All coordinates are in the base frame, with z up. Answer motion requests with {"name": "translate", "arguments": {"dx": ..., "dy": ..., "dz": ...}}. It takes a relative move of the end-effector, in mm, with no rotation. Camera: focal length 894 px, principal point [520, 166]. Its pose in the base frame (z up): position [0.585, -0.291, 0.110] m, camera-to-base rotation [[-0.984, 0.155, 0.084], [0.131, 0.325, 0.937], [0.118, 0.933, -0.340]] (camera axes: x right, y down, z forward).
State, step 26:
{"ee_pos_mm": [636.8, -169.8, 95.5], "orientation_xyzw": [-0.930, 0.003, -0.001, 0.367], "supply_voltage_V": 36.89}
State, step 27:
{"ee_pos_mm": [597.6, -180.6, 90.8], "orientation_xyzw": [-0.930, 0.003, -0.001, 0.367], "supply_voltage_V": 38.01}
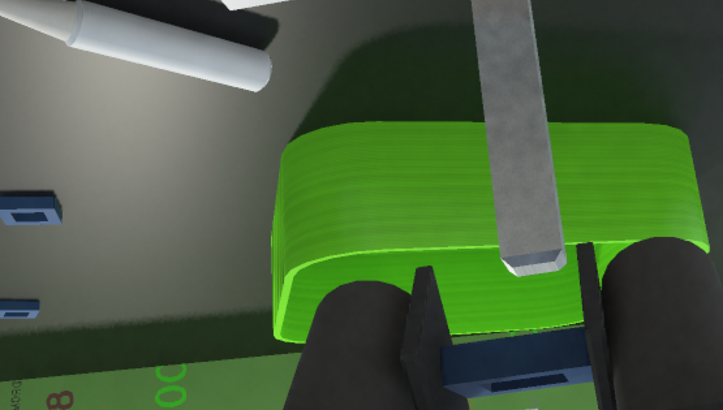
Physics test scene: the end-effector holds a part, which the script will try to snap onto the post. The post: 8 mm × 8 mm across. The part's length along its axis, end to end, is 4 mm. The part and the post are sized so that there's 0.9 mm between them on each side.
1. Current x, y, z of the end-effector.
[597.6, -180.6, 90.8]

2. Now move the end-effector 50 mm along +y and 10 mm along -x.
{"name": "translate", "arguments": {"dx": -10.0, "dy": 50.0, "dz": 0.0}}

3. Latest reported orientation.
[-0.930, 0.003, -0.001, 0.367]
